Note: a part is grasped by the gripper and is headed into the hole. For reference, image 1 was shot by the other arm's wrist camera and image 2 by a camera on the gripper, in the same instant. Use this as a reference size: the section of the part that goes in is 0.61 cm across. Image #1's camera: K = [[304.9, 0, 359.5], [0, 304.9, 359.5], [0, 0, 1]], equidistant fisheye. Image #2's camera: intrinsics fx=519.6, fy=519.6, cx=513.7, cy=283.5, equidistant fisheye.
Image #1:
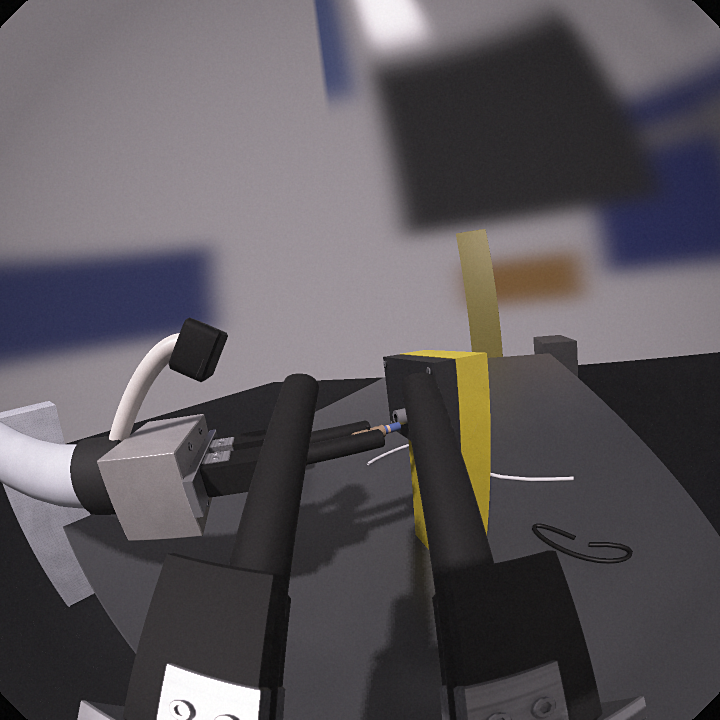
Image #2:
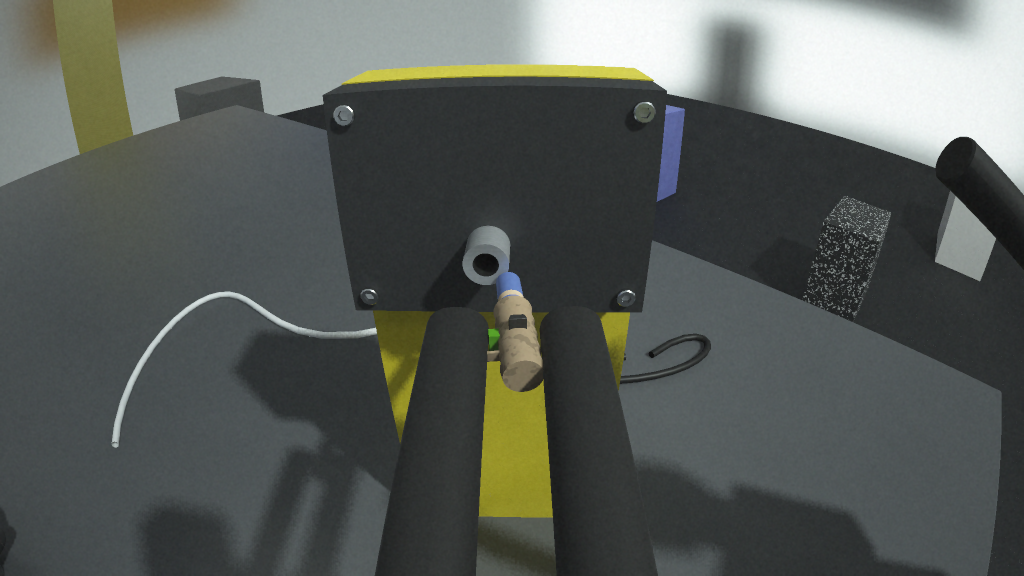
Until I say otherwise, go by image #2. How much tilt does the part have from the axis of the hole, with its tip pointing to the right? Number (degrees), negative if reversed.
-7

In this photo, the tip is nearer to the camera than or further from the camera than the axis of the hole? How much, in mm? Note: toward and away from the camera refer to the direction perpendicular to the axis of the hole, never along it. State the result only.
3.9 mm further

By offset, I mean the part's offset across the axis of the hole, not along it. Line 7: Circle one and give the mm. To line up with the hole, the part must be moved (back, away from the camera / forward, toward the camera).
Forward, toward the camera, 3.9 mm
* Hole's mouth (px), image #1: (395,418)
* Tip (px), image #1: (398,425)
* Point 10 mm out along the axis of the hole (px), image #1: (383,421)
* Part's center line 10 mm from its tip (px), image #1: (386,429)
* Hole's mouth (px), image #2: (485,265)
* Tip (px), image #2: (507,282)
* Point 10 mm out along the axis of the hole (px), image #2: (482,285)
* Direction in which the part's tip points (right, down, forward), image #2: [-0.10, -0.52, 0.85]
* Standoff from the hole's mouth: 0.4 mm
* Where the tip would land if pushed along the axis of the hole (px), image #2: (507,281)
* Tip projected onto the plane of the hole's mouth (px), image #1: (399,425)

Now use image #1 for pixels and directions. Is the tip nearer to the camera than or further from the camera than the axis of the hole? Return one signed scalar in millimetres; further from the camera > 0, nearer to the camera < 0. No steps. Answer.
-3.6
